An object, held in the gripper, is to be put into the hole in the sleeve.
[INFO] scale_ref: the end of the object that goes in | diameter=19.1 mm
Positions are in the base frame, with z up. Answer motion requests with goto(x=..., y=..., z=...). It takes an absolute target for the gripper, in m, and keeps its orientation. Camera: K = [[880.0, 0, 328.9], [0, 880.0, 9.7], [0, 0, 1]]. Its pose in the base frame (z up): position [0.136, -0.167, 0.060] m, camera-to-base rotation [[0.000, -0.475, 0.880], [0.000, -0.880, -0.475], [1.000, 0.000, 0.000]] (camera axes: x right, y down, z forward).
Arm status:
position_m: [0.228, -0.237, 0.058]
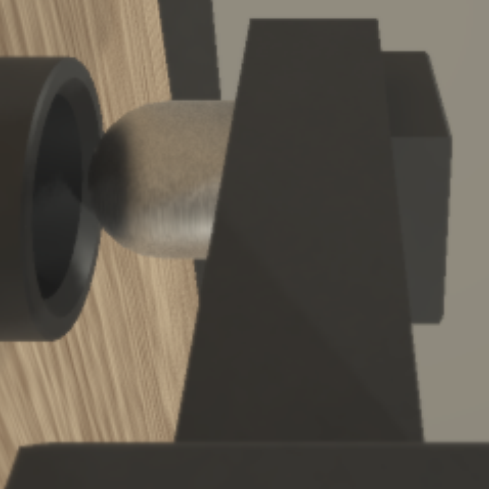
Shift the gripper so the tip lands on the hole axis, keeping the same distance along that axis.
goto(x=0.223, y=-0.236, z=0.058)
